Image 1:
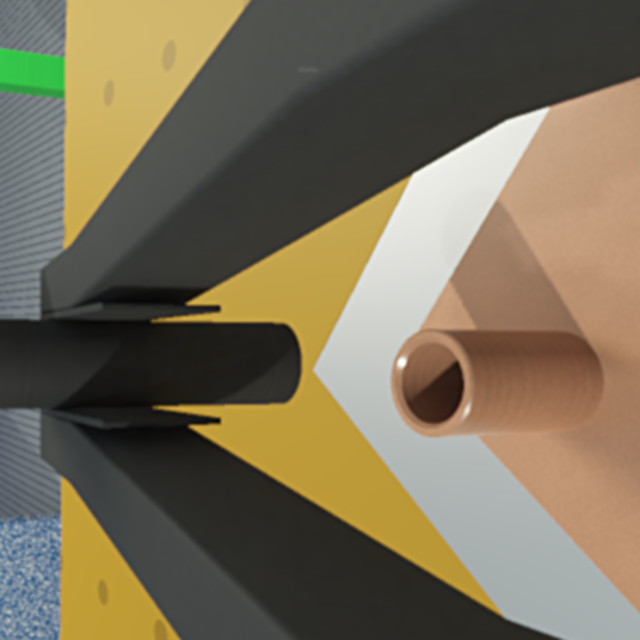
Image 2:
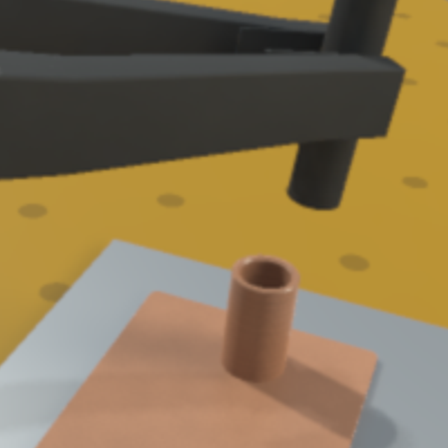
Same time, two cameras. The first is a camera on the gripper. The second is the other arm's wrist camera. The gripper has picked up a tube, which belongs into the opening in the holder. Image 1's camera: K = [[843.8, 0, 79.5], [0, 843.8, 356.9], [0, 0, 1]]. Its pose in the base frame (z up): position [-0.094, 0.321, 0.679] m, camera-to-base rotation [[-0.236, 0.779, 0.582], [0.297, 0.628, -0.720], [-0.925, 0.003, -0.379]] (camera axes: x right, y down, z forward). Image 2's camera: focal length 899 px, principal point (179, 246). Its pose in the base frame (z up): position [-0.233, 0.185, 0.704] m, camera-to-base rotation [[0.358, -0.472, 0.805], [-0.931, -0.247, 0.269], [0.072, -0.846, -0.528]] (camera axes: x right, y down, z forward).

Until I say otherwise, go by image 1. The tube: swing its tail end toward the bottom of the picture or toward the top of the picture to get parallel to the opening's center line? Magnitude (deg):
0°
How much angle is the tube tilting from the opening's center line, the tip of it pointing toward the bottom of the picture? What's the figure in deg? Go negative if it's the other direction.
0
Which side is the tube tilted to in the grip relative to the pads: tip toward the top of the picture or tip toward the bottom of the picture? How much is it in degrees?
0°
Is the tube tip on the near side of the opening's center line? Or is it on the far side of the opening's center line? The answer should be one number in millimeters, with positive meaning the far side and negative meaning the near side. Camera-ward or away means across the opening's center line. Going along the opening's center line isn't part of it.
+9.1
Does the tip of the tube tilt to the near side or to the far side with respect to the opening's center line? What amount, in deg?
near side, 5°
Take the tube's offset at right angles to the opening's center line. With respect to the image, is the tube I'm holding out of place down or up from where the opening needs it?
up
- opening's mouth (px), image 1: (428, 383)
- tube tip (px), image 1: (279, 363)
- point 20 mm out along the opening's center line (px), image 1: (341, 384)
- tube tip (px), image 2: (313, 197)
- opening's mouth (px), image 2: (265, 272)
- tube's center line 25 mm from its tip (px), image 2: (335, 114)
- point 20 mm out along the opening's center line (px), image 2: (274, 213)
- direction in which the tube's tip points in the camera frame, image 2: [-0.16, 0.85, 0.50]
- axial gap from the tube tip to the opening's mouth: 26.4 mm
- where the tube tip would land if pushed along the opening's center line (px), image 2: (299, 276)
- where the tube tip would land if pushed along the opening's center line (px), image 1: (392, 362)
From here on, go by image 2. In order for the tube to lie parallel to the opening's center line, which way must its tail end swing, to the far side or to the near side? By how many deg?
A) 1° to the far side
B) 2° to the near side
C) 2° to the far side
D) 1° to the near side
B
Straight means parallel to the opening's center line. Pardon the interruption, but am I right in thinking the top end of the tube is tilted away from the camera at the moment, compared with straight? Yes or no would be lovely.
Yes
